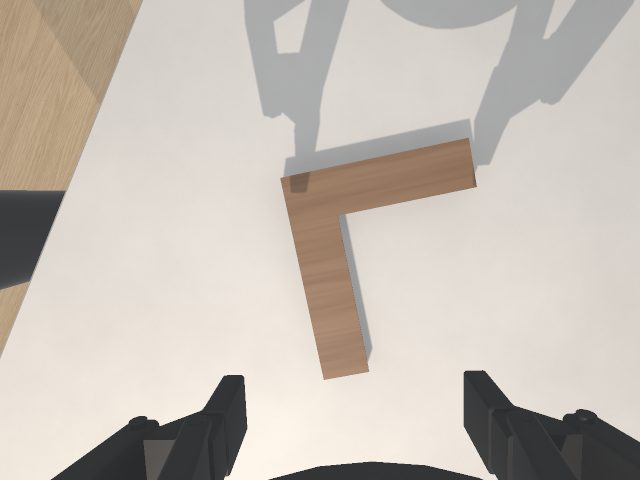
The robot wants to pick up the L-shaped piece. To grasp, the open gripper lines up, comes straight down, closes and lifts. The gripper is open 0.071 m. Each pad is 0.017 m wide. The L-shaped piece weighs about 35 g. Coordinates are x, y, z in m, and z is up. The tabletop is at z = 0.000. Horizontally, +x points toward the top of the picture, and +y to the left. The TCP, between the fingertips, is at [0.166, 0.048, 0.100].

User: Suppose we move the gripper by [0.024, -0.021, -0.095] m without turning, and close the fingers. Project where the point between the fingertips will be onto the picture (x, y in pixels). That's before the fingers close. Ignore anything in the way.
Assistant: [384, 273]

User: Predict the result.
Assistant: A finger hits the L-shaped piece on the way in.
